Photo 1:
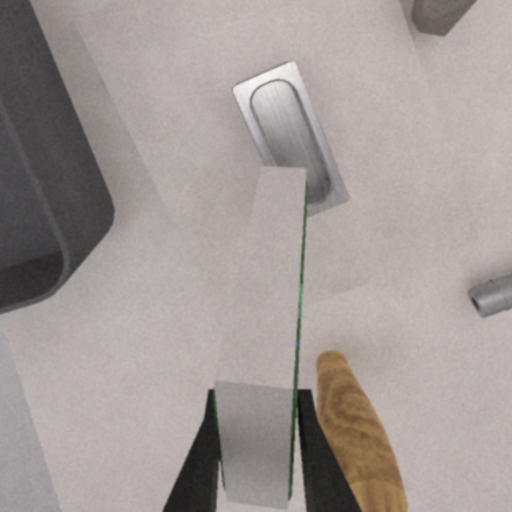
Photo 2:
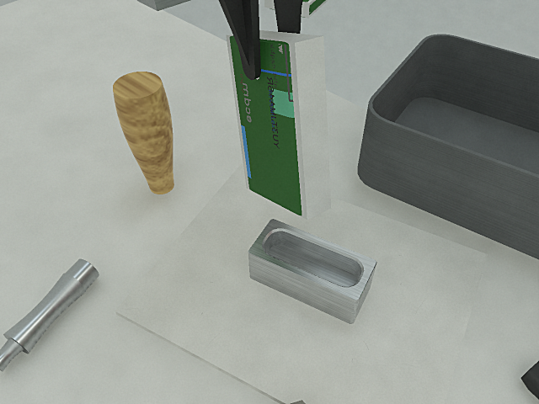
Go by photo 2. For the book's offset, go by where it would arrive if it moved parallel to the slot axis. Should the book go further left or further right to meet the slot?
right
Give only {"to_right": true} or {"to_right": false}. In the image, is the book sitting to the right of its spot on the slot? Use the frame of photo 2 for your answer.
{"to_right": false}
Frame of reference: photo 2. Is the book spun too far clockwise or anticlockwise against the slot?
clockwise
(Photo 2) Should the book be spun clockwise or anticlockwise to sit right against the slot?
anticlockwise
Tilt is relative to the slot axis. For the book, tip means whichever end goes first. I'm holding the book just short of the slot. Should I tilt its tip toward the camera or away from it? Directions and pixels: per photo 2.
Away from the camera.
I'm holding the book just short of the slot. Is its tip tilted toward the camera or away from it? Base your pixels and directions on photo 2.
Toward the camera.
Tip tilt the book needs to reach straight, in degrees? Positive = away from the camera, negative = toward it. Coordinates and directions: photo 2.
+19°
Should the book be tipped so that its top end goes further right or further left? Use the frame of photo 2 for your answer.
right
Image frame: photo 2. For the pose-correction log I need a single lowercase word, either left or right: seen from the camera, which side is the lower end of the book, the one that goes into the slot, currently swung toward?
right
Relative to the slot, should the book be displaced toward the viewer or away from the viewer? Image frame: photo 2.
Toward the viewer
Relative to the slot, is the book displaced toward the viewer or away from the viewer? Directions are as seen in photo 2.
Away from the viewer
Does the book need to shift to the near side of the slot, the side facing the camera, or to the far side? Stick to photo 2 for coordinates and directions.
near
